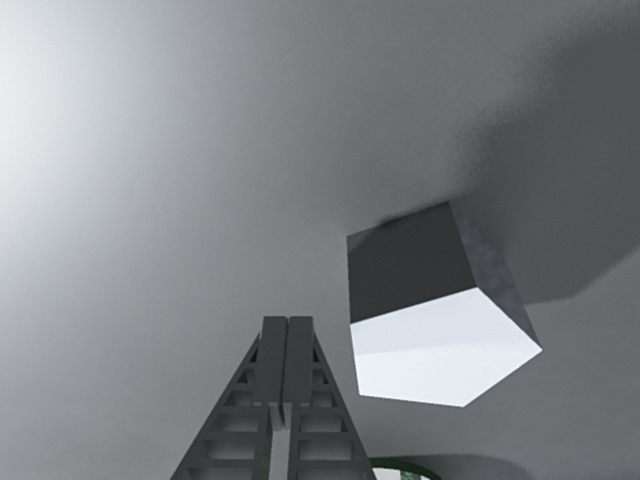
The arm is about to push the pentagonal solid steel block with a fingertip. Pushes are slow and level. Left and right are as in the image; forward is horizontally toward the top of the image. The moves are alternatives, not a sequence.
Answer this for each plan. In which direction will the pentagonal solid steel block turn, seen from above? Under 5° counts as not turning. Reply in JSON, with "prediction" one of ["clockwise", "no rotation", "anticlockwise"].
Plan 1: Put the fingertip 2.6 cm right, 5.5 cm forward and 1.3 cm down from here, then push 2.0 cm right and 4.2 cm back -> {"prediction": "clockwise"}
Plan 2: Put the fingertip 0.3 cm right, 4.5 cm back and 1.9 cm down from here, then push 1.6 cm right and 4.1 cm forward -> {"prediction": "clockwise"}
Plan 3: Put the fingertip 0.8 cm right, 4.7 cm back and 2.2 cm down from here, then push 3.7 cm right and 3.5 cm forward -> {"prediction": "anticlockwise"}
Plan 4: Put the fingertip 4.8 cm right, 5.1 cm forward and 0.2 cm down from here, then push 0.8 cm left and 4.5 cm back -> {"prediction": "no rotation"}
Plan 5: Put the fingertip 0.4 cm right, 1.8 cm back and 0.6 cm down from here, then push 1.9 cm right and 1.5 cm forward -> {"prediction": "clockwise"}
